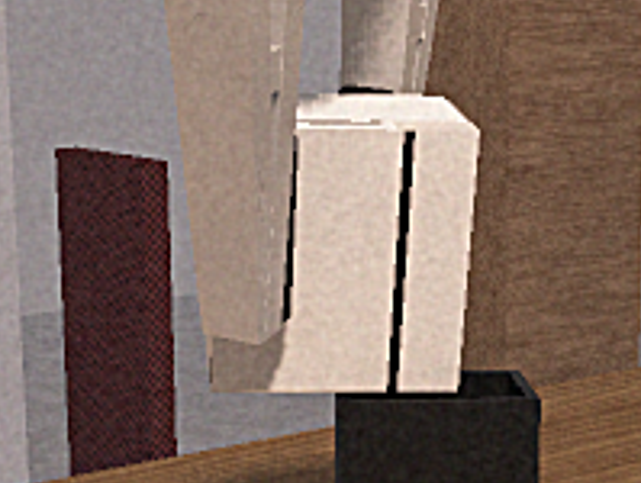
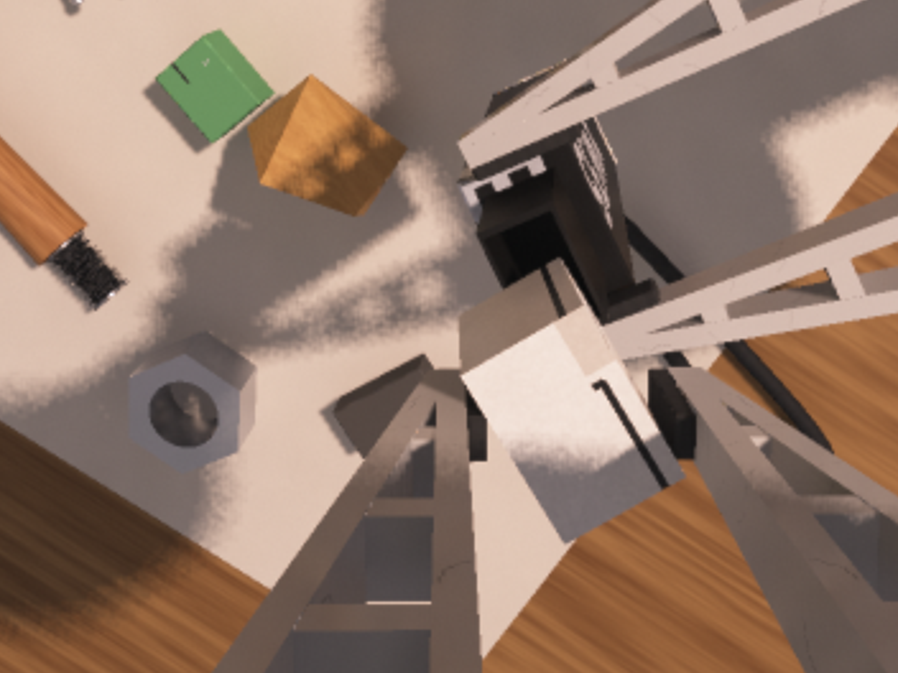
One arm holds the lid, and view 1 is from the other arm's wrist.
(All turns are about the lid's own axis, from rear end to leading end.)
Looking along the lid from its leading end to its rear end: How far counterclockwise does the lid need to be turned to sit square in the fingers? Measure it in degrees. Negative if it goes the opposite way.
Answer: 30
